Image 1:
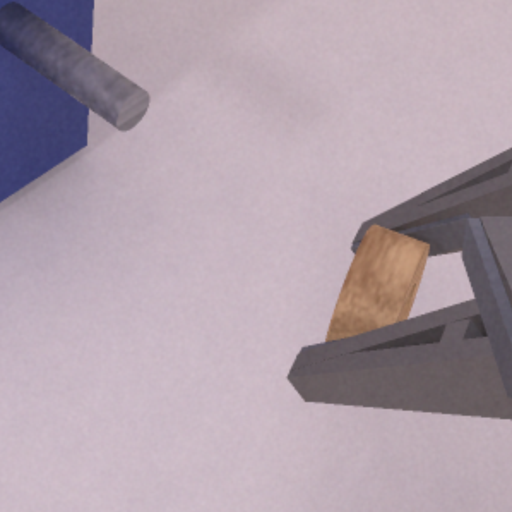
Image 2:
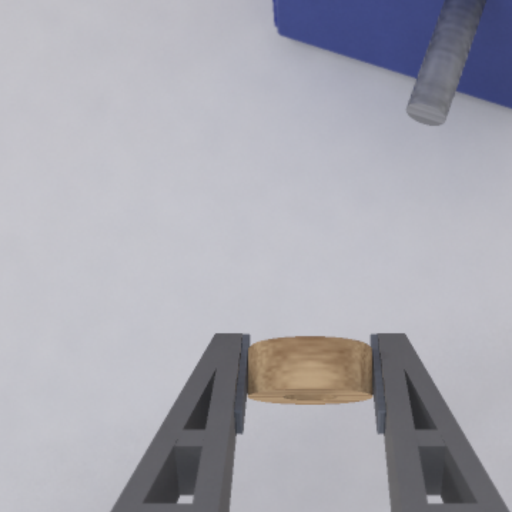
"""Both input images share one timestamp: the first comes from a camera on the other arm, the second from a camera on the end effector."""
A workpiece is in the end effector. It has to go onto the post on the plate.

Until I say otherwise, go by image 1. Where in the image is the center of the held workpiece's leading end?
[348, 292]

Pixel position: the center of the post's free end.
[133, 111]

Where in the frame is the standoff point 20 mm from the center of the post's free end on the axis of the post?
[242, 187]

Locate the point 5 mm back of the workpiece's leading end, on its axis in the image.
[387, 307]

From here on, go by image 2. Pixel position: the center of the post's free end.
[425, 114]

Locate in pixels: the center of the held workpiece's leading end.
[310, 347]

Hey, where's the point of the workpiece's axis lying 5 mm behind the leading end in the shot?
[310, 382]

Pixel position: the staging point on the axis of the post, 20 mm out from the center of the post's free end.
[386, 228]

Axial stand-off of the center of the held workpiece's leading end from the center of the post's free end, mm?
41.1 mm

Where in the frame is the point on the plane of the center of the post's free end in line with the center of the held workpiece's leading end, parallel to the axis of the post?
[397, 103]

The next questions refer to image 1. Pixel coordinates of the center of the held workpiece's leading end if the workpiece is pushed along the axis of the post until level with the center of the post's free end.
[109, 121]

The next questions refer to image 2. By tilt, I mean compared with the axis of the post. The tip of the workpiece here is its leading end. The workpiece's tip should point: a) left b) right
b

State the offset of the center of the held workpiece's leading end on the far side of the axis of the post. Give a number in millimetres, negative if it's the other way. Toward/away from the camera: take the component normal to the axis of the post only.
-0.7

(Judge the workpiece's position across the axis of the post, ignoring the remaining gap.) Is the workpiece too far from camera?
No

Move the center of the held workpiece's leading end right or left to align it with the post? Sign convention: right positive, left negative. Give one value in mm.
4.7

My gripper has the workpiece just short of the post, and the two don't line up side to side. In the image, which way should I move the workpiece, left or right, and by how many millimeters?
Right, 4.7 mm
